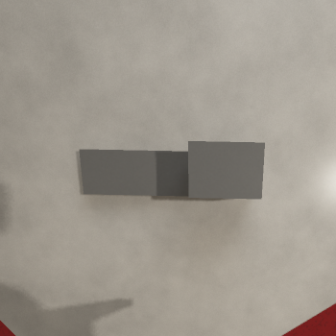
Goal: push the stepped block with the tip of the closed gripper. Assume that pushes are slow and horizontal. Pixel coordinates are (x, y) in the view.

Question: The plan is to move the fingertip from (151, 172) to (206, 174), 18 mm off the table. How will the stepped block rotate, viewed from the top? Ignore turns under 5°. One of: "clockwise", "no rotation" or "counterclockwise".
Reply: no rotation
